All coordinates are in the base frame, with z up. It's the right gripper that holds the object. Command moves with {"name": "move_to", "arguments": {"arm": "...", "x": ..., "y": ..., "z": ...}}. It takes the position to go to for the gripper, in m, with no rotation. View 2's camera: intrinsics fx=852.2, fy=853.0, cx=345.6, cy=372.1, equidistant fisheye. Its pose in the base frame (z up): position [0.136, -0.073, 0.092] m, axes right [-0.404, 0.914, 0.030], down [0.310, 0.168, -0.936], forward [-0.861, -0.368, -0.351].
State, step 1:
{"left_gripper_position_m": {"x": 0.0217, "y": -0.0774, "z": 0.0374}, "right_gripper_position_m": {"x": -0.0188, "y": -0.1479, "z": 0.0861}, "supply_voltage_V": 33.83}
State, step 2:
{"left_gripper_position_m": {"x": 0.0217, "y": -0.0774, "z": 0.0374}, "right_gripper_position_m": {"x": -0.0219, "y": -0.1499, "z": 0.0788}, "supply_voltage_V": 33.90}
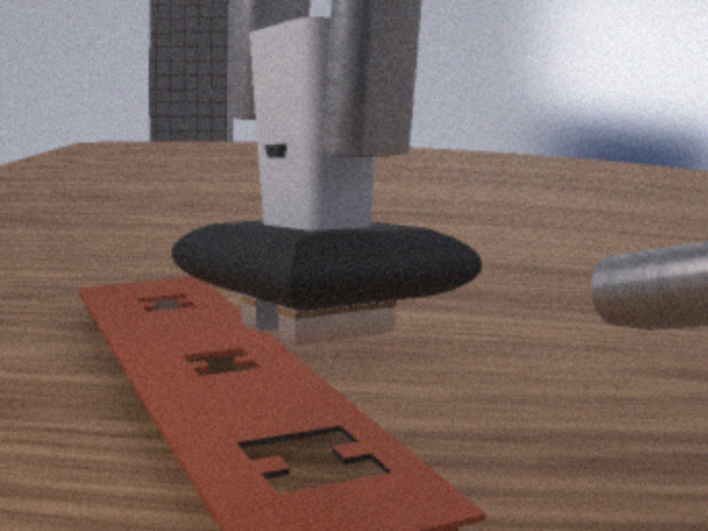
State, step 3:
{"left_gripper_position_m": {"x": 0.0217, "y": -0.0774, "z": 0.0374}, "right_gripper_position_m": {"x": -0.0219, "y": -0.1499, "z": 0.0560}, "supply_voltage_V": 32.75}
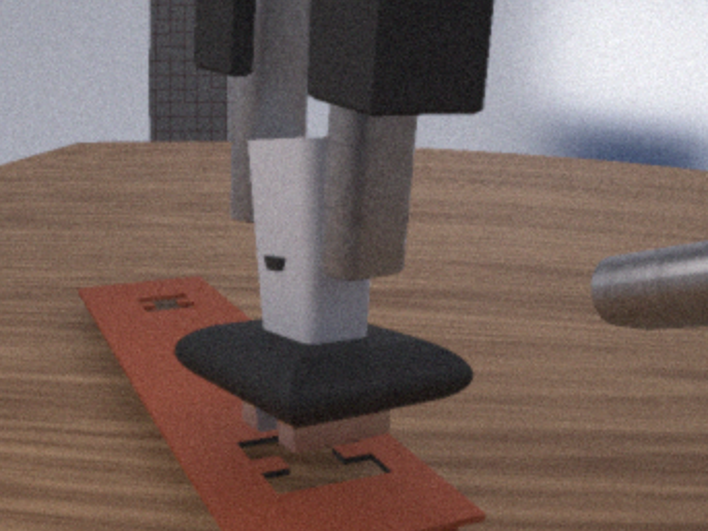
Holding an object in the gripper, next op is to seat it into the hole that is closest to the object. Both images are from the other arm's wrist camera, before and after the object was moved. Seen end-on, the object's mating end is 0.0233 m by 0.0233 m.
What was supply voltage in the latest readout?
32.75 V

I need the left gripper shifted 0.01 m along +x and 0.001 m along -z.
{"name": "move_to", "arguments": {"arm": "left", "x": 0.0317, "y": -0.0774, "z": 0.0364}}

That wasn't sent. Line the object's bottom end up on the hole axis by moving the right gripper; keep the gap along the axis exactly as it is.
{"name": "move_to", "arguments": {"arm": "right", "x": -0.0229, "y": -0.1510, "z": 0.0560}}
